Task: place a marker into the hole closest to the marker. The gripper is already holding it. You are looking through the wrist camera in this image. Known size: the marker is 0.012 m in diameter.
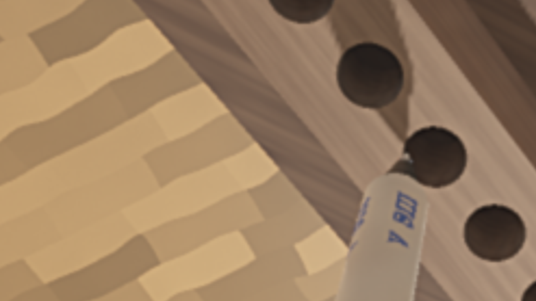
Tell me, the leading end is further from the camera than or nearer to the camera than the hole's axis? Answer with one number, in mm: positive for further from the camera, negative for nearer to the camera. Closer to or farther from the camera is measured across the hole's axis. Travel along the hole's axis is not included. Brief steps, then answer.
Leading end at [406, 156], hole at [434, 157]
Gap along the axis ≈ 3.3 mm
Pushed straight in, it lands at [407, 150]
Its miss has a component of 1.7 px nearer to the camera
Scale that way ≈ 4.65 px/mm
Offset = 1.7 / 4.65 = 0.4 mm
Final answer: -0.4
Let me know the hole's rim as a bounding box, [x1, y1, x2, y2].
[401, 126, 467, 188]
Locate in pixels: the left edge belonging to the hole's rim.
[402, 150]
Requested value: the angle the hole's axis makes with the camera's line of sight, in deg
22
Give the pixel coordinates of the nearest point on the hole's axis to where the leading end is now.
[433, 163]
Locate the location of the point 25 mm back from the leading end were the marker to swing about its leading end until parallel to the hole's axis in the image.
[395, 206]
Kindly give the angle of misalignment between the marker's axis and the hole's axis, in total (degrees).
0
